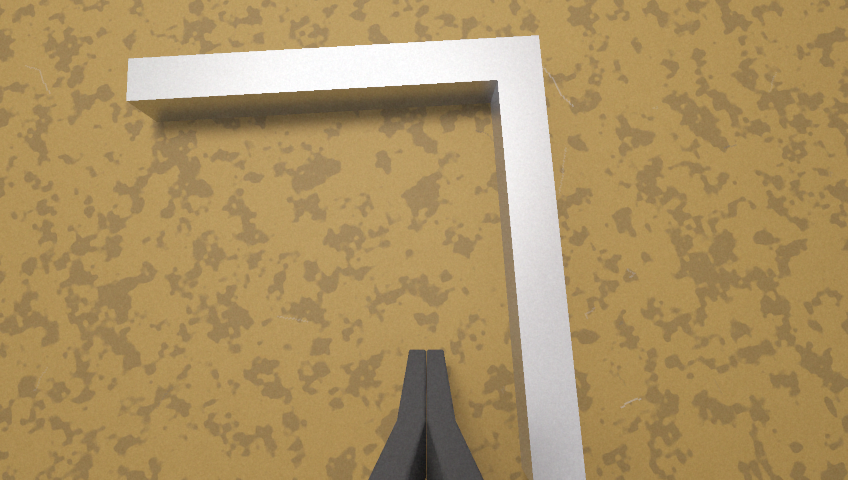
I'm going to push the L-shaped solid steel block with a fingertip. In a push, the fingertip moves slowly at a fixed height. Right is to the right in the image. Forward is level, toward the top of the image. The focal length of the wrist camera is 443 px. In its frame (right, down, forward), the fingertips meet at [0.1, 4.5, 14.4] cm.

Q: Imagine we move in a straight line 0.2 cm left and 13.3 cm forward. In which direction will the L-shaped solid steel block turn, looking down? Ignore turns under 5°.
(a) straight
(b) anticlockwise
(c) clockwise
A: a

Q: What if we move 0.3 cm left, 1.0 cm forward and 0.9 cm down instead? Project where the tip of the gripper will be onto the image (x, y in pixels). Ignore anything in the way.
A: [418, 344]

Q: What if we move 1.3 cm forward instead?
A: [426, 336]

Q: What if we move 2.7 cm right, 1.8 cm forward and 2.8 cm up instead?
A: [527, 325]

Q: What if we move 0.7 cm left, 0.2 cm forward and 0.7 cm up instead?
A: [404, 376]

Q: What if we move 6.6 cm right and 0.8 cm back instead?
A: [631, 403]
